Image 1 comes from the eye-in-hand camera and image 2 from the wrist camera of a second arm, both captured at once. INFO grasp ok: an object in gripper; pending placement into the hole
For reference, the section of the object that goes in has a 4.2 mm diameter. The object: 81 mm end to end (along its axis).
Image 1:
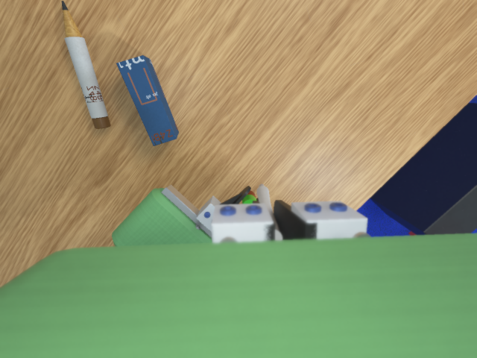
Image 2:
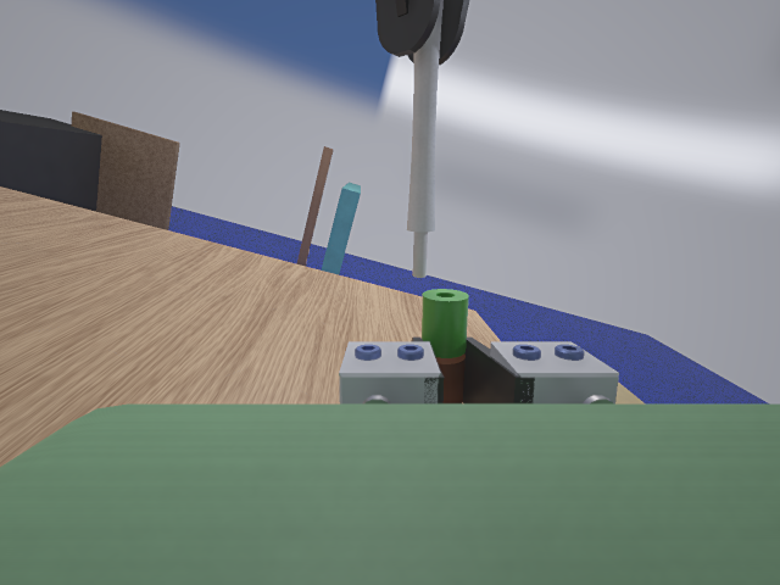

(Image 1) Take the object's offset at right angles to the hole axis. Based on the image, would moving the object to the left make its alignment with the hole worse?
No
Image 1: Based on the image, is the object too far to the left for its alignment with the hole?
No
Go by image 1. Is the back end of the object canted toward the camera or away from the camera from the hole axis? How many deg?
away, 2.1 deg
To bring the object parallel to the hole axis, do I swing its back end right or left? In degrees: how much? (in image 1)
right, 3.0 deg
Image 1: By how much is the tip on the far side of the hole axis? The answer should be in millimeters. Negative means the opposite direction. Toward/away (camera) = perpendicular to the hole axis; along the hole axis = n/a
-13.7
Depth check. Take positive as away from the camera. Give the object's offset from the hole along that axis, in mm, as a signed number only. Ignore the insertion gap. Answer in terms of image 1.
-13.7
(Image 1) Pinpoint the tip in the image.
[261, 186]
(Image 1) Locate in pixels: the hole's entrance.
[250, 207]
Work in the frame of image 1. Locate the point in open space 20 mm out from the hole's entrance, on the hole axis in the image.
[251, 216]
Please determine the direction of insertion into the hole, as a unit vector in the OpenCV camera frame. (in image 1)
[0.02, -0.16, 0.99]
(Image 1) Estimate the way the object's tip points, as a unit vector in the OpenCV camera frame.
[0.06, -0.20, 0.98]
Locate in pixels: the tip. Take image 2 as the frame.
[419, 275]
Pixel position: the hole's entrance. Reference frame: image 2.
[445, 294]
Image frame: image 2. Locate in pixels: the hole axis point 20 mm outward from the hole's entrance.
[448, 217]
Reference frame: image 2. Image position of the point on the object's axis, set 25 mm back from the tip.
[422, 192]
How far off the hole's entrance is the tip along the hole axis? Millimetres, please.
1.1 mm
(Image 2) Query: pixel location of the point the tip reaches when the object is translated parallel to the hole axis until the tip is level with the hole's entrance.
[419, 279]
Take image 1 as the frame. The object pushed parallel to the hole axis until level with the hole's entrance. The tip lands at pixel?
[261, 186]
